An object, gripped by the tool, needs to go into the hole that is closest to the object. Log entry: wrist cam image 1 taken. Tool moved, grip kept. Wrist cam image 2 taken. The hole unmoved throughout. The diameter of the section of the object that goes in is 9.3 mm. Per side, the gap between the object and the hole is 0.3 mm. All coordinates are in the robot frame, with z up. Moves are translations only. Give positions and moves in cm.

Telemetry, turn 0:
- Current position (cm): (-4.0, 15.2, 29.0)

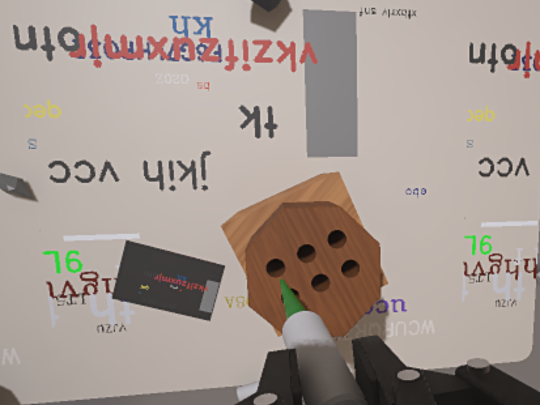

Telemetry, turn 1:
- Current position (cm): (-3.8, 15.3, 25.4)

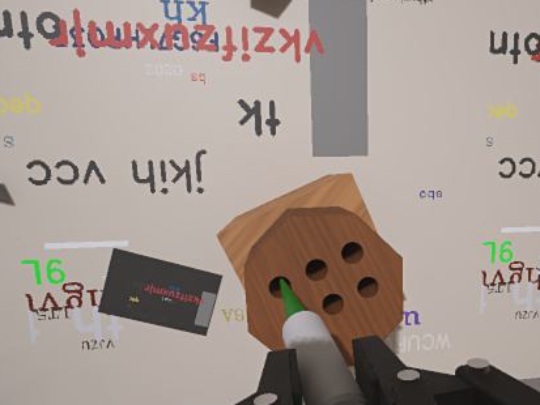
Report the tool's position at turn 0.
(-4.0, 15.2, 29.0)
